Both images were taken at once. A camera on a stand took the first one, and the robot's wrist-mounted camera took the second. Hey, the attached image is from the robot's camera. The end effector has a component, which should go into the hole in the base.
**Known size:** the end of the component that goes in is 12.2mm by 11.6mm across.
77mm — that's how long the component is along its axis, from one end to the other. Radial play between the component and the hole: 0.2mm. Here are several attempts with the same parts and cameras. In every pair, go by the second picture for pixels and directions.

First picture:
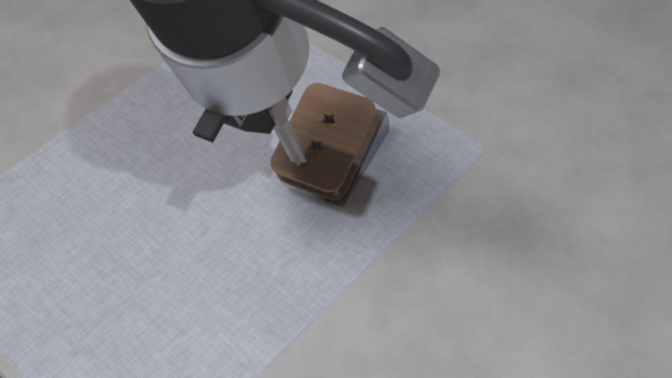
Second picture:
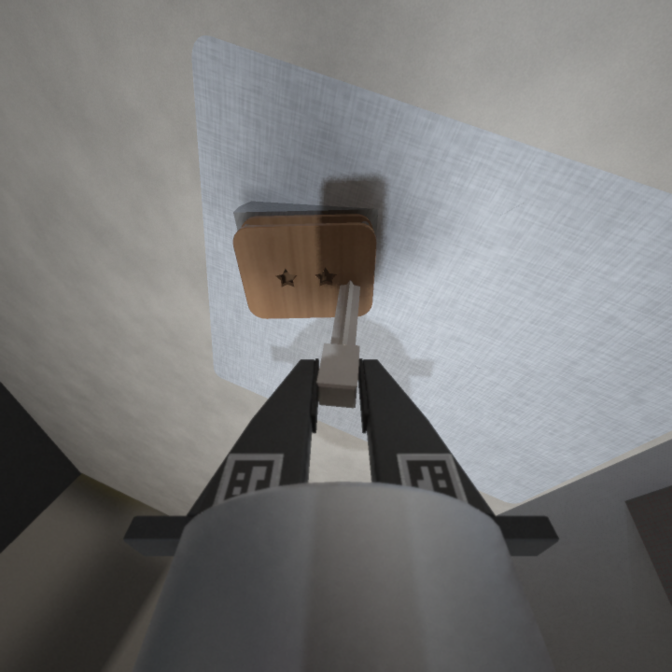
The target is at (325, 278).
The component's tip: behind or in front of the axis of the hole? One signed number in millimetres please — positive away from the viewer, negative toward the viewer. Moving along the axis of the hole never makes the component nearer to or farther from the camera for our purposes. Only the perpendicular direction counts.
6.5

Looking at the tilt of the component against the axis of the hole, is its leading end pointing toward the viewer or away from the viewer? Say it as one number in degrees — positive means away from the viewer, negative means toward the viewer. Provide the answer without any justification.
-7.0

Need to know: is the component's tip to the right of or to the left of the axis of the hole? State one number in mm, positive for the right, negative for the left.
14.4

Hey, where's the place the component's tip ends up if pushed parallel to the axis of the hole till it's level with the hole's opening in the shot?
(349, 286)

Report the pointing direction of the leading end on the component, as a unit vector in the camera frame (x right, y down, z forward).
[0.11, -0.71, 0.70]

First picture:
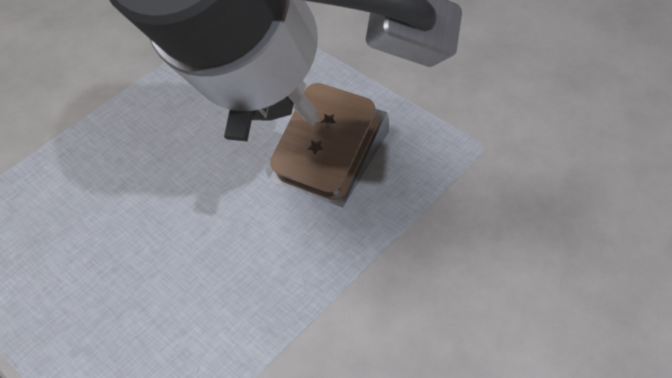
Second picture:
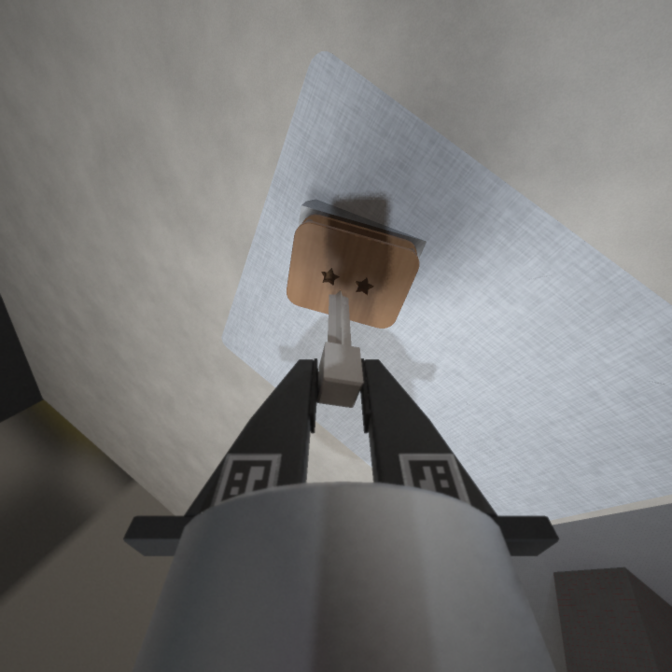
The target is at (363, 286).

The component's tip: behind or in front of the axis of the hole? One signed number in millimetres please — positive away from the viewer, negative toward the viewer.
3.5

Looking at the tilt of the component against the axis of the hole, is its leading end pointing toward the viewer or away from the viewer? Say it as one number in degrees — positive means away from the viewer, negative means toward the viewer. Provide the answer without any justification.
-0.7

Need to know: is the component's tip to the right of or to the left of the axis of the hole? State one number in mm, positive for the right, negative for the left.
-14.8

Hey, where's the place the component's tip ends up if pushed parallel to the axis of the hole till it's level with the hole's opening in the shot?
(341, 287)

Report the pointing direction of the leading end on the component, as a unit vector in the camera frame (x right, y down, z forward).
[0.00, -0.62, 0.79]
